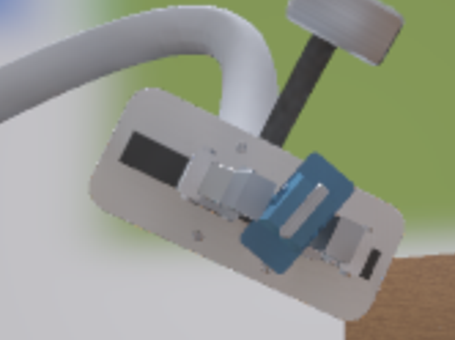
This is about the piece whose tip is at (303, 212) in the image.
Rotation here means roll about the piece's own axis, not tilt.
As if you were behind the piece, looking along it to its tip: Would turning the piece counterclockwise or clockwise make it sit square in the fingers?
Clockwise
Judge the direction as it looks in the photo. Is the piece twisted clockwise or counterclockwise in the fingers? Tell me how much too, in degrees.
Clockwise, 15 degrees
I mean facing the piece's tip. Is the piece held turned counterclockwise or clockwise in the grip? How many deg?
Clockwise, 15 degrees
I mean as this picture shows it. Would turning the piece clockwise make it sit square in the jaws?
No
